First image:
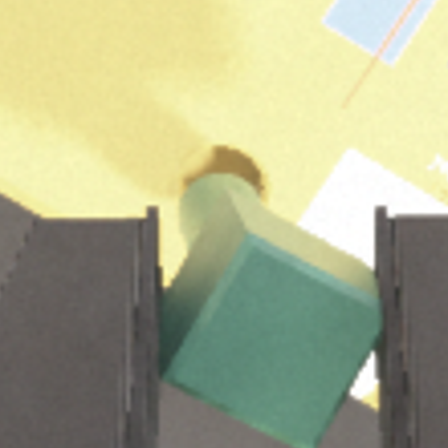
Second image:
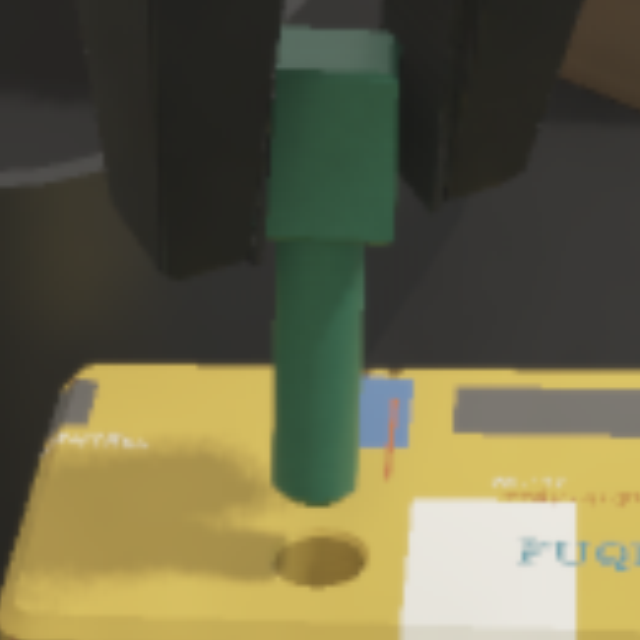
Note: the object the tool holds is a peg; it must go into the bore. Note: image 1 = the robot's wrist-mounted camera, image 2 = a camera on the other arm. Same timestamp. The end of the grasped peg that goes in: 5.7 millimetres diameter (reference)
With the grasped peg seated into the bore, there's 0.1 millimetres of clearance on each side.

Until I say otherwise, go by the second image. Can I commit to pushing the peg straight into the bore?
Not yet. Tilt the peg's rear end 4 degrees left and 7 degrees toward the camera, pivoting on its tip. Then guide it straight in.
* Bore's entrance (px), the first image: x=219, y=189
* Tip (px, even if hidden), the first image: x=218, y=212
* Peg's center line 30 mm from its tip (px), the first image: x=280, y=344
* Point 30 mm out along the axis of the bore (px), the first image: x=215, y=351
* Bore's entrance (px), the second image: x=318, y=557
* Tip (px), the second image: x=314, y=492
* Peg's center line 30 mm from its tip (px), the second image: x=325, y=59
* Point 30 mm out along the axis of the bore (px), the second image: x=296, y=153
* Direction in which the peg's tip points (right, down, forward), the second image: [0.00, 0.97, 0.26]
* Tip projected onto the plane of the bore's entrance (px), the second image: x=317, y=557
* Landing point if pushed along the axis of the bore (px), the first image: x=218, y=189
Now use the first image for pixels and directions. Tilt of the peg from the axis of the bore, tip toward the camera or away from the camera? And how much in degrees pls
Away, 5 degrees
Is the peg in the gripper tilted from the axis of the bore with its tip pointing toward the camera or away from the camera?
Away
